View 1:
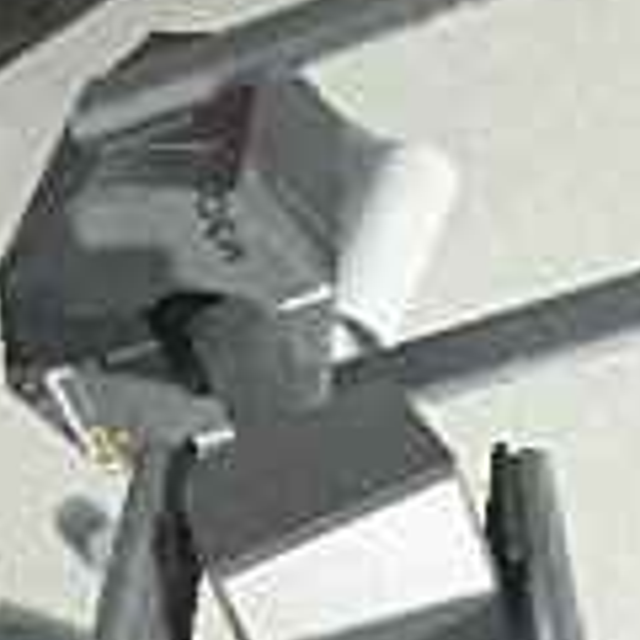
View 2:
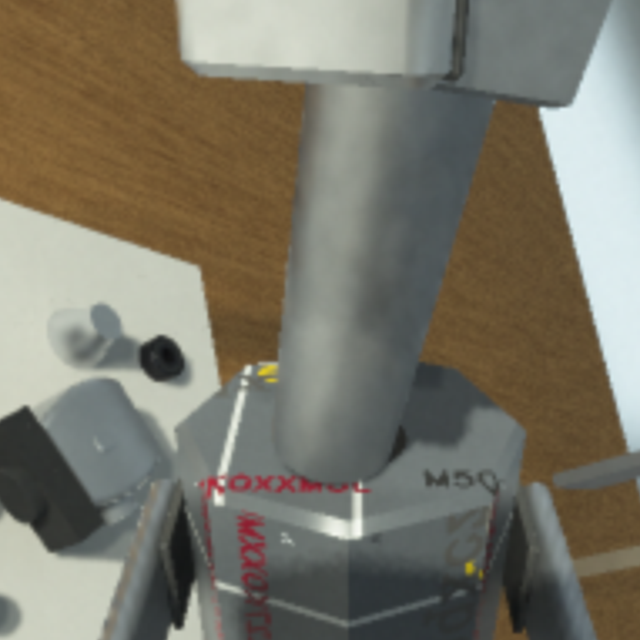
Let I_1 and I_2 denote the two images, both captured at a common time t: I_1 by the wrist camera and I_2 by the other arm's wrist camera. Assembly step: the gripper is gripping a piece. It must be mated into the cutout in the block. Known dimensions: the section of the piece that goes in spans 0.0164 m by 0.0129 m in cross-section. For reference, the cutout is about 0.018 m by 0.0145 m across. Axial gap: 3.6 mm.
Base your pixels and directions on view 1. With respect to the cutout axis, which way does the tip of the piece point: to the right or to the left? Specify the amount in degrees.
left, 12°
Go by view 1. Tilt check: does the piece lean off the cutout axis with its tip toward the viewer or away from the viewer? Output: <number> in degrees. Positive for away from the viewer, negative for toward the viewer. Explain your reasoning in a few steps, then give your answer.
Tip at (234, 355)
50 mm back along its center line: (313, 504)
If it were straight, that would be at (196, 604)
The difference has a component of 99.7 px toward the viewer
At about 7.15 px/mm, that's 99.7 / 7.15 = 13.9 mm
Its rear end leans asin(13.9 / 50) = 16° that way, so its tip points away from the viewer
Answer: 16
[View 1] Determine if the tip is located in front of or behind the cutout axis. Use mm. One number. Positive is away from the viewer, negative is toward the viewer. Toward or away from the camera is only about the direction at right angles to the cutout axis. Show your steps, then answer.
View 1: tip at (234, 355), cutout at (199, 344)
View 2: tip at (332, 434), cutout at (342, 437)
Let g be the gap along the axis, d the offset away from view 1's camera, and s the offset to the right in view 1
s ≈ 5.2 mm
In view 1 it looks 0.5 mm out along the axis: 0.54 g + 0.84 d - 0.02 s = 0.5
In view 2 it looks 0.3 mm out along the axis: 0.85 g + 0.27 d - 0.44 s = 0.3
Solving: g = 3.5 mm, d = -1.6 mm
Answer: -1.6
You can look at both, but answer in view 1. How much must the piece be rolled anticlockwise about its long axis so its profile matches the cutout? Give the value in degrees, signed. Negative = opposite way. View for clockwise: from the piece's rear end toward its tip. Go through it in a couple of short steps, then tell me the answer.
Across its tip, its midline runs from (192, 374) to (276, 337)
Matched to the cutout, that would run from (192, 374) to (276, 336)
So it's rolled about 1° clockwise
Answer: 1
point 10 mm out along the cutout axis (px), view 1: (191, 383)
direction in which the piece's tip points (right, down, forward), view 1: [-0.22, -0.36, 0.91]
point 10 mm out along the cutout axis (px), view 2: (343, 373)
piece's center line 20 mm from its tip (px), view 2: (354, 322)
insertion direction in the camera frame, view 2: [0.00, 0.82, 0.57]
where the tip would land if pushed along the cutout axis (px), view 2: (332, 457)
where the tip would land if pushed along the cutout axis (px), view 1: (236, 342)
